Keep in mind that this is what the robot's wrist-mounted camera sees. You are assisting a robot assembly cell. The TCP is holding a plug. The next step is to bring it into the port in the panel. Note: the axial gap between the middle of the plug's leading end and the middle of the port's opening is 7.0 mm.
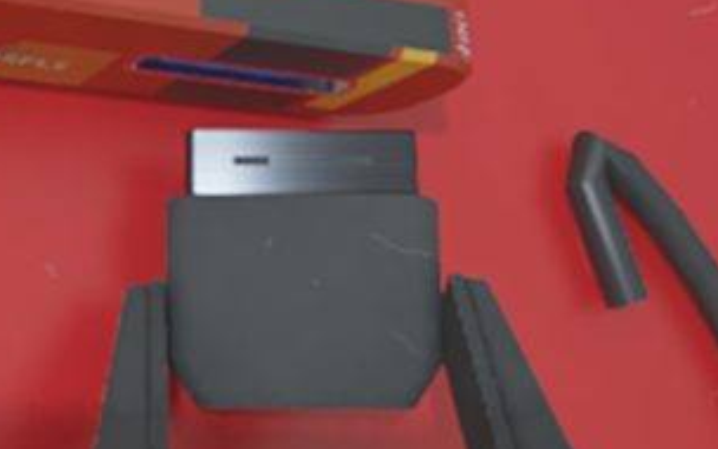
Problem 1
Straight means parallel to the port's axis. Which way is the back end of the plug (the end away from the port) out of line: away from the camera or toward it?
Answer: Away from the camera
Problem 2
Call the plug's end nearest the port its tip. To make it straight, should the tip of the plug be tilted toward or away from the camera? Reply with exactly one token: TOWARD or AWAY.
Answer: AWAY
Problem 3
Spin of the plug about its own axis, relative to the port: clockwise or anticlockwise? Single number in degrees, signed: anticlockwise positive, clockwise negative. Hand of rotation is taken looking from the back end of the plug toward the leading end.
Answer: 26
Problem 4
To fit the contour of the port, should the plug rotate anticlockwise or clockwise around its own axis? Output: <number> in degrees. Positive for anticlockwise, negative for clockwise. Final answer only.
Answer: -26
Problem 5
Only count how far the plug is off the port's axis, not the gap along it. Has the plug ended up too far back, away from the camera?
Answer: Yes
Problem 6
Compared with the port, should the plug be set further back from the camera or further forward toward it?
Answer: Further forward
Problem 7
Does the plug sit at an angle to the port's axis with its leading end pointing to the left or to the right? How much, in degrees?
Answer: 2° right
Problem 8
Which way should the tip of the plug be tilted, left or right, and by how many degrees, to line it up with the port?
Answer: Left, 2 degrees
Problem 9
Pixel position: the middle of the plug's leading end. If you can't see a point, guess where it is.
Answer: (299, 133)
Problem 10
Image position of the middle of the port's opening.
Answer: (244, 75)
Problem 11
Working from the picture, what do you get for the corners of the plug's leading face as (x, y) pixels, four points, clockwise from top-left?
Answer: (185, 129), (418, 129), (410, 136), (184, 136)
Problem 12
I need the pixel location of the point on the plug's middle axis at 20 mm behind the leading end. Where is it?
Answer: (302, 285)
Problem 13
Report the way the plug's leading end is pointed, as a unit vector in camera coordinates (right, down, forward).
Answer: [0.01, -0.98, 0.18]
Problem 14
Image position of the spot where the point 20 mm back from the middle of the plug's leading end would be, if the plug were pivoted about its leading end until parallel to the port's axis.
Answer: (307, 284)
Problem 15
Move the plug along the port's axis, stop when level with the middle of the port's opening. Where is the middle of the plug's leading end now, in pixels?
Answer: (296, 83)
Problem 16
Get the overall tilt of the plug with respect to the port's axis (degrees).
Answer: 4
